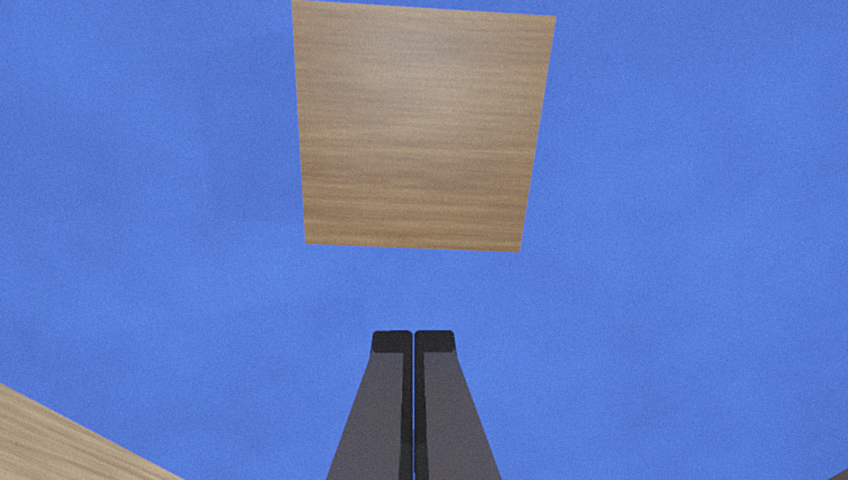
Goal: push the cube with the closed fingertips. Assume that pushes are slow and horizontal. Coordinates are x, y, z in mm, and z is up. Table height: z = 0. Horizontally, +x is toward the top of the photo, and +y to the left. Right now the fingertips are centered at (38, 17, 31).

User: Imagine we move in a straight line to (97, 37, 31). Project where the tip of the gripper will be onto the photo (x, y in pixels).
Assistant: (317, 136)

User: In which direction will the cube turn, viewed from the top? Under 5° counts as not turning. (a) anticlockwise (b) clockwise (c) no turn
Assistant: b
